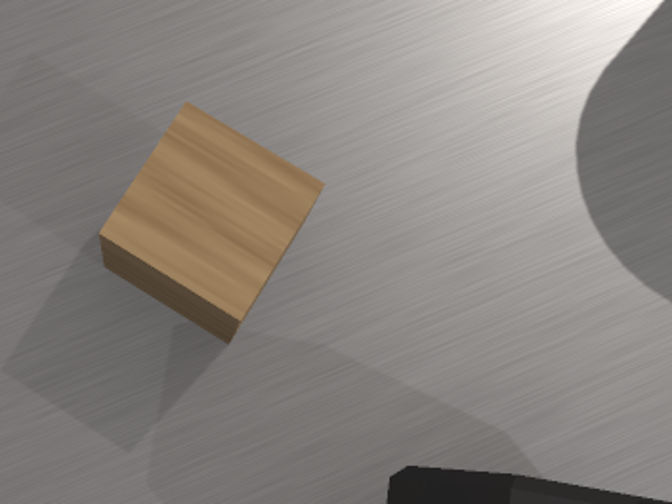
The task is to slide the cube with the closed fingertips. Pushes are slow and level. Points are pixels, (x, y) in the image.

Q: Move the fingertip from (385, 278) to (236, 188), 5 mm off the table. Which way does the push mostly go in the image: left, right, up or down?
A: left

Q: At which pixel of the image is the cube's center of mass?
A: (208, 228)

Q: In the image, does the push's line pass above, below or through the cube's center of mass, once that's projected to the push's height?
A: Above it

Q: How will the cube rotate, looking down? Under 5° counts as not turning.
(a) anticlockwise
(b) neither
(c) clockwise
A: a
